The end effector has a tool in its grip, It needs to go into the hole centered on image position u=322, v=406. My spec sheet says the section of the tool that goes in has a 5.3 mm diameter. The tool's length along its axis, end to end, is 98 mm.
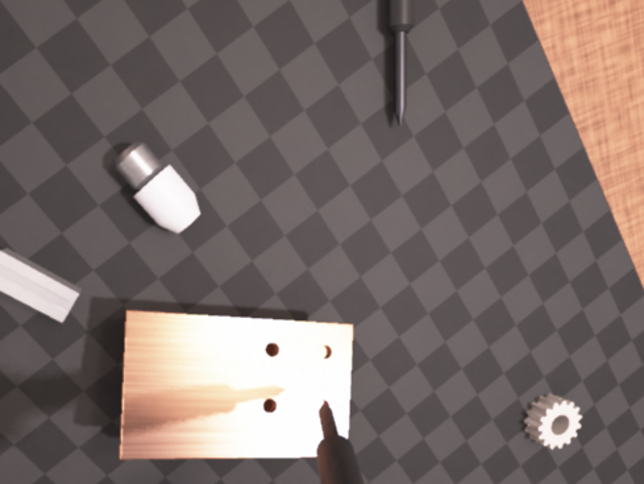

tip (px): (323, 404)
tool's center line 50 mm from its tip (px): (339, 469)
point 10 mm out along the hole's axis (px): (331, 409)
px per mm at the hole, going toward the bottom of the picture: 2.5
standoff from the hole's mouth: 0.020 m
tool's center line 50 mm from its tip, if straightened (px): (384, 422)
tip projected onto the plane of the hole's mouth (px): (306, 398)
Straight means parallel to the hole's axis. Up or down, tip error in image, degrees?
Up 19.3°
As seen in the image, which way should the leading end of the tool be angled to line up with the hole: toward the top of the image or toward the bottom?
bottom
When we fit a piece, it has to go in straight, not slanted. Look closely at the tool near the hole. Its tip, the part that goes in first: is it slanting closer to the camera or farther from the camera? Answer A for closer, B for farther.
B
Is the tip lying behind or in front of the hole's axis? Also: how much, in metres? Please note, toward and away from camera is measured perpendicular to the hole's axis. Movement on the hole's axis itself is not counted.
in front, 0.008 m
